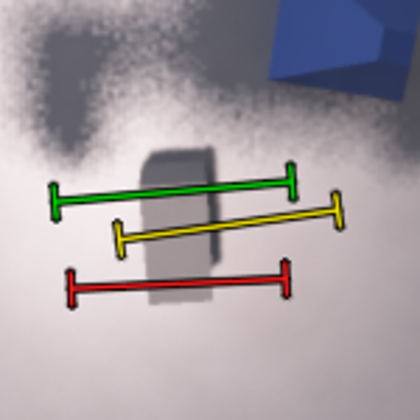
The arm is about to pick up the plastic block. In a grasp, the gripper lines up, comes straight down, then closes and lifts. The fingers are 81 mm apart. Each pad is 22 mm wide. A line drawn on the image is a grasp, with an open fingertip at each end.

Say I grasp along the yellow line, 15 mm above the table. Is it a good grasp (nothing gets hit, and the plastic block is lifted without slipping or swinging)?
Yes.
